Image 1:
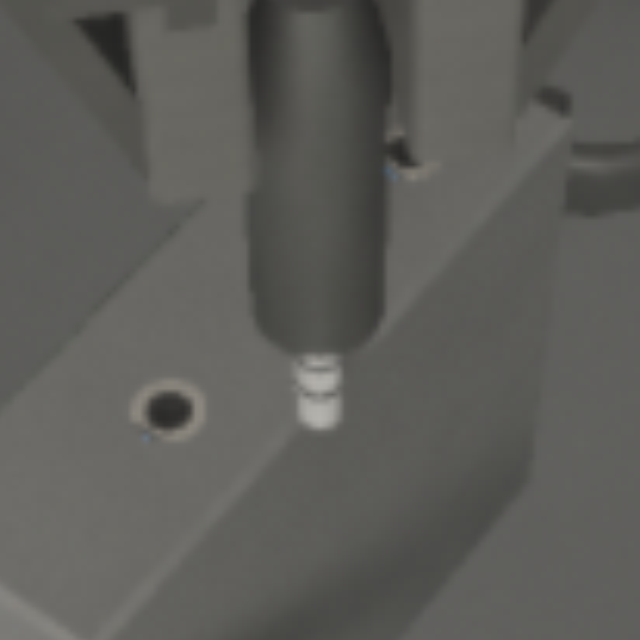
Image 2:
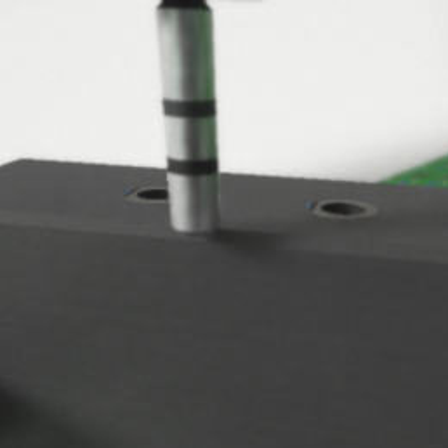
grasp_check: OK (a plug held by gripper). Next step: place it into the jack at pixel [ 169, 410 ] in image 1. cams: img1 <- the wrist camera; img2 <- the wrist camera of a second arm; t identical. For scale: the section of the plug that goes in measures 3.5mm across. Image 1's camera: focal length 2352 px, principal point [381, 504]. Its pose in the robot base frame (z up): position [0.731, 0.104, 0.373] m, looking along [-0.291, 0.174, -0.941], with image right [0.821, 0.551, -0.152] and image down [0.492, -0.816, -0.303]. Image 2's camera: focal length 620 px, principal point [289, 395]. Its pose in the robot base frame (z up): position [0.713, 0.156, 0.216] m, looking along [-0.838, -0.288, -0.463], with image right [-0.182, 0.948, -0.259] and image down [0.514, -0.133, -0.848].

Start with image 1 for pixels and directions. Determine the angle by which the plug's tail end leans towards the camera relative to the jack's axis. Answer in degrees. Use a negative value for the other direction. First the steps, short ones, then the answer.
If it were straight, the plug would be seen about 34° from end-on
It's seen about 34° from end-on
Its tail end leans 34 - 34 = 0°
Answer: 0
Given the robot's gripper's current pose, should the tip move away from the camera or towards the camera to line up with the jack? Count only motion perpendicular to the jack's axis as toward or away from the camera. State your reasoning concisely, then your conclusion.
Image 1: tip at [320, 412], jack at [169, 410]
Image 2: tip at [196, 231], jack at [158, 194]
Let g be the gap along the axis, d the offset away from image 1's camera, and s the offset to the right in image 1
s ≈ 11.5 mm
In image 1 it looks -1.4 mm out along the axis: 0.56 g + 0.83 d - 0.05 s = -1.4
In image 2 it looks -2.6 mm out along the axis: 0.97 g + 0.07 d - 0.23 s = -2.6
Solving: g = 0.1 mm, d = -1.1 mm
Answer: Away
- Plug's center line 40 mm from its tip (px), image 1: [313, 54]
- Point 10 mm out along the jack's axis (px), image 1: [160, 334]
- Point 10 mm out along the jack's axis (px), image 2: [147, 63]
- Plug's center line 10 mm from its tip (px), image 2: [188, 74]
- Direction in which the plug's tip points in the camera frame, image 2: [-0.02, 0.85, 0.53]
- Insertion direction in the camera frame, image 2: [-0.02, 0.85, 0.53]
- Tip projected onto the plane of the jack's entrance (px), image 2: [196, 233]
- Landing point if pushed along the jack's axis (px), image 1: [320, 413]
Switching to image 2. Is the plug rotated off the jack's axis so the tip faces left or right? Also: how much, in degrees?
0°
